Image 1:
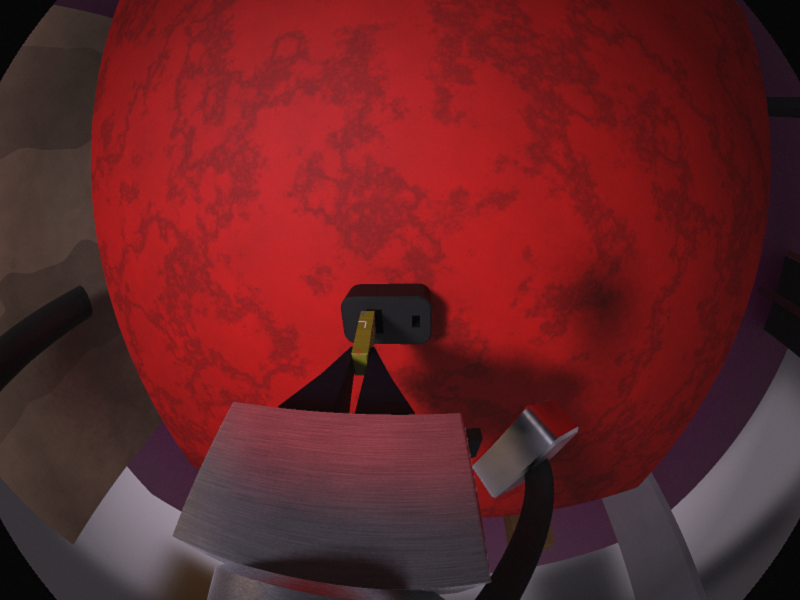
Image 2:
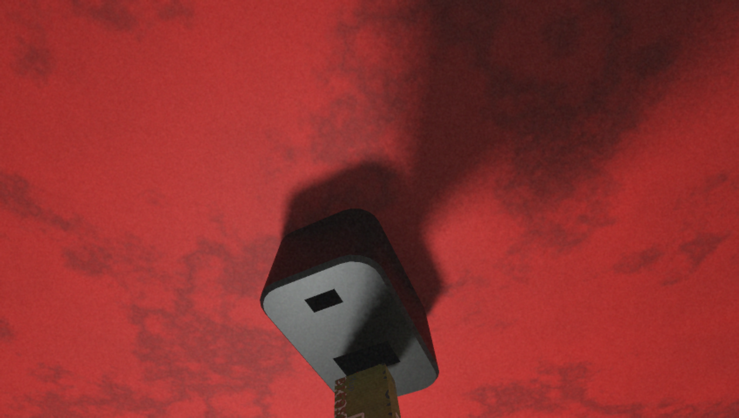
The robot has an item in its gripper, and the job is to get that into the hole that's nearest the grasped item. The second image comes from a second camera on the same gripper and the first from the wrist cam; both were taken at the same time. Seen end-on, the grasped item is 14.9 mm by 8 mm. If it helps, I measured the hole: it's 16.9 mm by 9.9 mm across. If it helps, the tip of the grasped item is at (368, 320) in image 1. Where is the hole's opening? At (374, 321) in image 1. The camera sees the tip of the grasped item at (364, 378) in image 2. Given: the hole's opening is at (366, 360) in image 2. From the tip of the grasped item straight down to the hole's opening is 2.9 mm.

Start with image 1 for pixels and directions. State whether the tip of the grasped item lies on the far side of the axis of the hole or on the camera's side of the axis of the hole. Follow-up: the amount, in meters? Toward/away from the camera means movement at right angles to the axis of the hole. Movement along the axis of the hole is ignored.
0.001 m to the camera's side
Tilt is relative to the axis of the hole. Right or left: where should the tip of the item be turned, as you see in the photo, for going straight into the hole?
right
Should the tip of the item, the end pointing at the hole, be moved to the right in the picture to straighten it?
Yes
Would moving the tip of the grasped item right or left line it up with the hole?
Right
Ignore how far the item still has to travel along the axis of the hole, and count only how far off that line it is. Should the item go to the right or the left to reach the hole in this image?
The right
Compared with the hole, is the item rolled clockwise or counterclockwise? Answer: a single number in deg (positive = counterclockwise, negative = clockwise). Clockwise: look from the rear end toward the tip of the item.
-2.5
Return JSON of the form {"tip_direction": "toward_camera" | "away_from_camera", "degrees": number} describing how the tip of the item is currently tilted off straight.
{"tip_direction": "toward_camera", "degrees": 3.4}
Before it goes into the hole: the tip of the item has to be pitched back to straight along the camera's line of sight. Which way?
Away from the lens
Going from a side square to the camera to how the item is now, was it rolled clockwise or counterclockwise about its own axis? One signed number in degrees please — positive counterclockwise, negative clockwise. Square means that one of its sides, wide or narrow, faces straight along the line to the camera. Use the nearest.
11.7
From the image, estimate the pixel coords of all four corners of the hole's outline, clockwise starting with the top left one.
(365, 309), (381, 309), (383, 333), (368, 333)
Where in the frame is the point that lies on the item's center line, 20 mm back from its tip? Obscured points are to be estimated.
(365, 339)
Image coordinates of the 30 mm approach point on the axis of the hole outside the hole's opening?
(366, 347)
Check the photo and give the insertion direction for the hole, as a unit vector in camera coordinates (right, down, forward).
[0.07, -0.39, 0.92]
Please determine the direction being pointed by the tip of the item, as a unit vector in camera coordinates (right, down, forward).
[0.00, -0.47, 0.88]
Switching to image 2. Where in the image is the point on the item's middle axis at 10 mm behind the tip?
(367, 412)
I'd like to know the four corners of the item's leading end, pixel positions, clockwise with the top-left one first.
(338, 379), (382, 363), (390, 377), (348, 392)
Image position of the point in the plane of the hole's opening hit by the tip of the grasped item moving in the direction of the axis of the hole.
(364, 369)
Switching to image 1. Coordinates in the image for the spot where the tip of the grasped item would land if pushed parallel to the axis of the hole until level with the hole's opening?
(369, 318)
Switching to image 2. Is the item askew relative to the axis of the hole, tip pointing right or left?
Left
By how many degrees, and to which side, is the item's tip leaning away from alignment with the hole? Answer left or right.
3.2 degrees, left
